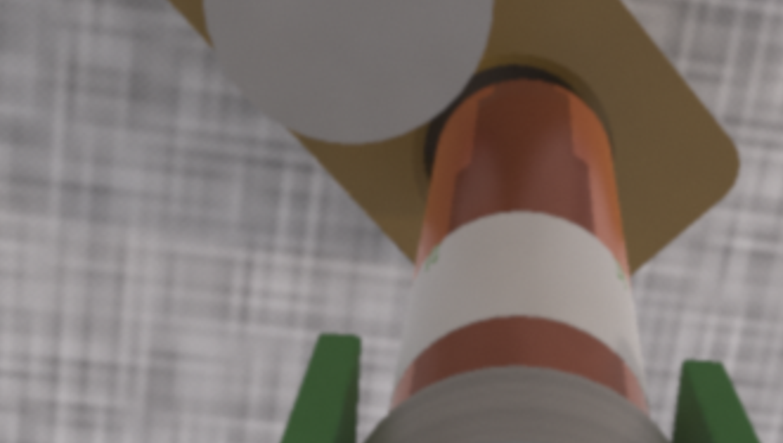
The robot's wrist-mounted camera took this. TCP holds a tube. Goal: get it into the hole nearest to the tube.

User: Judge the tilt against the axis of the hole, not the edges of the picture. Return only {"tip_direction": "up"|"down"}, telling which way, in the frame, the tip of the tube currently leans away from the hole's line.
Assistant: {"tip_direction": "up"}
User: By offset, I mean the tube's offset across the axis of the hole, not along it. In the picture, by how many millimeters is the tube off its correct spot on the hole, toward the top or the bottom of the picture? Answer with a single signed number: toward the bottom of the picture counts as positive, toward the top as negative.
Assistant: -1 mm
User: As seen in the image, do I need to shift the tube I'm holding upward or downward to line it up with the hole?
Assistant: downward
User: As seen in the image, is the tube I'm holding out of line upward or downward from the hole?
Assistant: upward
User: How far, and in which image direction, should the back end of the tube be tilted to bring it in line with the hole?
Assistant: 8° to the right
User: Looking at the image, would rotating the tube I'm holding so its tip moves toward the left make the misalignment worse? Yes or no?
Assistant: No
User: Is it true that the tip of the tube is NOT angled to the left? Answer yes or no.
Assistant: yes
